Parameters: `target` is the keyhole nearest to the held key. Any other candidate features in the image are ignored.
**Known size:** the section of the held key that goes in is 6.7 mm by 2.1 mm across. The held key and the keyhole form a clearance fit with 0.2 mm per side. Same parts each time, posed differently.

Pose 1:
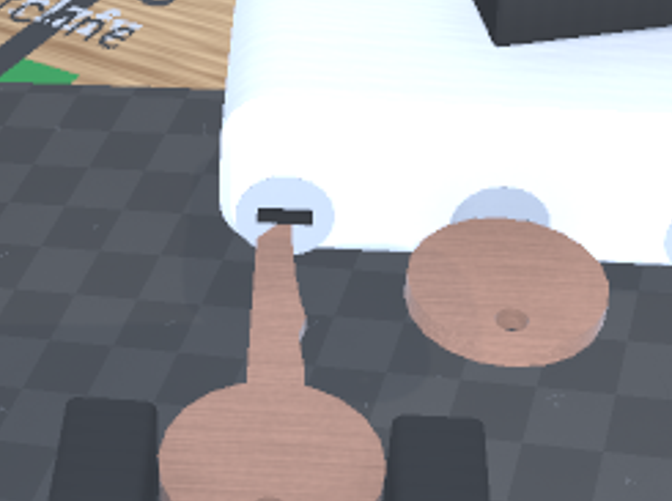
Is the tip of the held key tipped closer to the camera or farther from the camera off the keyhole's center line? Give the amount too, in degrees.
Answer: 0 deg
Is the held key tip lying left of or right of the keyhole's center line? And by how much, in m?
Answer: 0.0000 m
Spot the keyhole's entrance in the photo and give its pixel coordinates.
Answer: [284, 216]

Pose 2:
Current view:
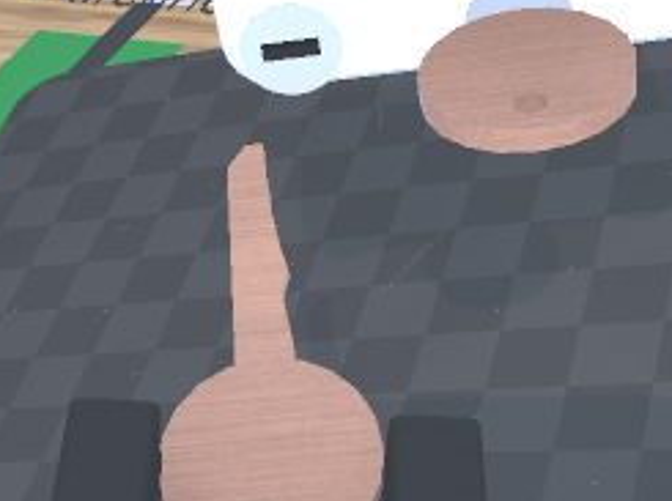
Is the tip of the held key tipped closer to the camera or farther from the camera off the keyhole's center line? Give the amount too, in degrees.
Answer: closer, 19 deg
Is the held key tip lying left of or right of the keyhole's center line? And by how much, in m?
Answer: left, 0.0035 m
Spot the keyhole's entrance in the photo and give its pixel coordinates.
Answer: [290, 49]

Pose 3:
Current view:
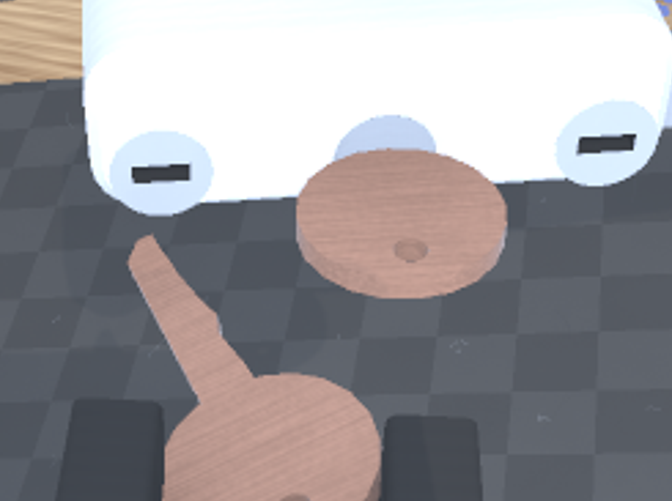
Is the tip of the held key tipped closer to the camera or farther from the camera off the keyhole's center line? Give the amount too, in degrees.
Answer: 0 deg
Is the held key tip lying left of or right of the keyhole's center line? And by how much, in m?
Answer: left, 0.0024 m
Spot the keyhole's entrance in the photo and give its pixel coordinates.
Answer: [161, 173]
